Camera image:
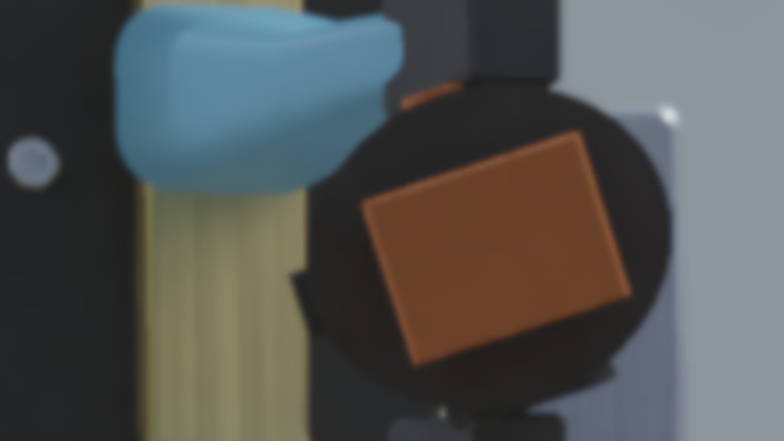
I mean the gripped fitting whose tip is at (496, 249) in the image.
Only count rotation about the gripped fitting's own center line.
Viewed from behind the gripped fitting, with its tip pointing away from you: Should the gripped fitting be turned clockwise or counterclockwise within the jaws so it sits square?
counterclockwise

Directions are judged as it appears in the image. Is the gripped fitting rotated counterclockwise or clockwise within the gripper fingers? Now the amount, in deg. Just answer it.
17° counterclockwise

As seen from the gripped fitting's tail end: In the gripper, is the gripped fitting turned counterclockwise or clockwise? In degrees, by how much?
17° clockwise
